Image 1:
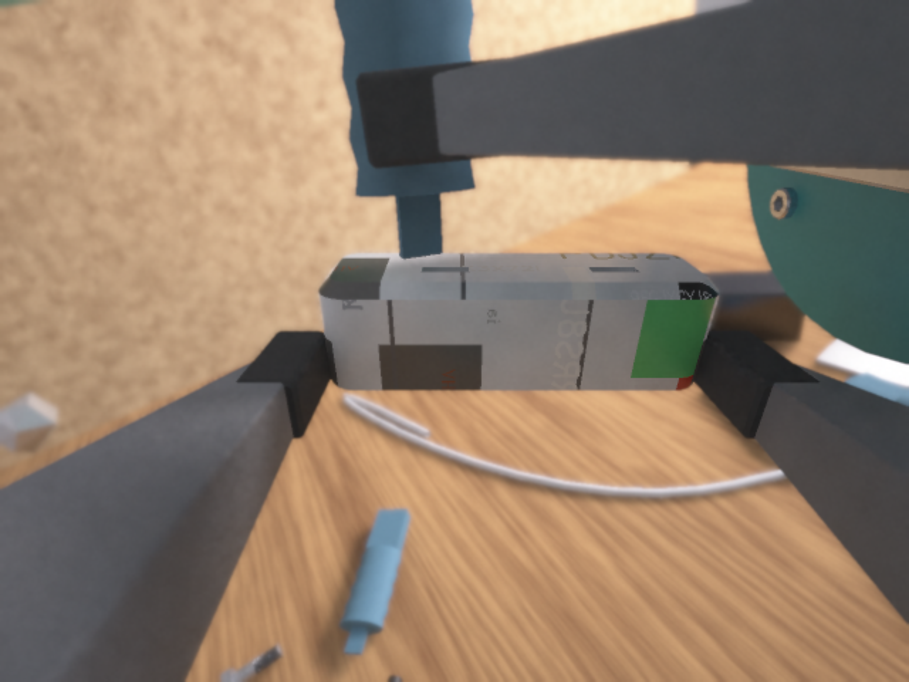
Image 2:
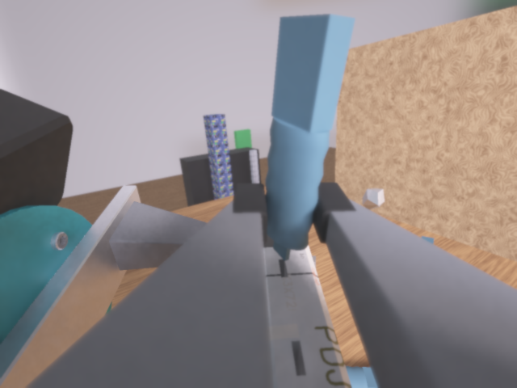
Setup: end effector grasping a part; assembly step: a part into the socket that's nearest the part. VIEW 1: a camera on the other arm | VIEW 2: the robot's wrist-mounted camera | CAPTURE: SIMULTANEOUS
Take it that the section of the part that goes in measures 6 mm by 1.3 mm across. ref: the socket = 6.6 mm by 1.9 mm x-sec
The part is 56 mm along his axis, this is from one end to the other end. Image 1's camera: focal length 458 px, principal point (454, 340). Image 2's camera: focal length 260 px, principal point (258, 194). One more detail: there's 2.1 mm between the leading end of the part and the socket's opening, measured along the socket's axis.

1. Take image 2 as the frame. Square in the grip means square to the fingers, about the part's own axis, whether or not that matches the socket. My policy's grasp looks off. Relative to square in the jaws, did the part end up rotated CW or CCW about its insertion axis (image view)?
CCW

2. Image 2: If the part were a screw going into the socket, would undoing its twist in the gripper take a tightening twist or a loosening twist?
It would take a tightening twist of 30 degrees.

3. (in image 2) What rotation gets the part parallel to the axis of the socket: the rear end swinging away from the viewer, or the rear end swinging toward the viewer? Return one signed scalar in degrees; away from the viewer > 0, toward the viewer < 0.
-3

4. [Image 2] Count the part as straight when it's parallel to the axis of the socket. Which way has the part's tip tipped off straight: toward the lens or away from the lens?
Toward the lens, by 3°.

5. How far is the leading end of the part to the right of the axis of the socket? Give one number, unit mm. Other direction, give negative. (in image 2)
-0.8

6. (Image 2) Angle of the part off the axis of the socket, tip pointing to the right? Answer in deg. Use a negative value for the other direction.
-5

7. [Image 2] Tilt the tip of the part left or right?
Right

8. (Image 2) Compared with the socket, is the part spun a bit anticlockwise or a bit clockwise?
anticlockwise

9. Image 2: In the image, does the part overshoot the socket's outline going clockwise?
No.

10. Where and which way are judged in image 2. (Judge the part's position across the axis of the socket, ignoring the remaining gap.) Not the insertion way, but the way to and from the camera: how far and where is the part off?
3.1 mm too far from the camera
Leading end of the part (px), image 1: (421, 255)
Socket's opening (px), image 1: (445, 269)
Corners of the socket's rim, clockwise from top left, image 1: (422, 267), (468, 267), (469, 271), (421, 271)
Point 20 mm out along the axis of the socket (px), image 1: (443, 109)
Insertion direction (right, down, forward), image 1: [0.00, 0.88, 0.48]
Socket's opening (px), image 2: (283, 267)
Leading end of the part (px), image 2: (280, 254)
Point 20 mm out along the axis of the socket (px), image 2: (285, 209)
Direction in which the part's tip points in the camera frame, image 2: [-0.07, 0.86, 0.50]
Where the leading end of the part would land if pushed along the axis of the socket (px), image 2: (280, 259)
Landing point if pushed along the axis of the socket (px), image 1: (422, 270)
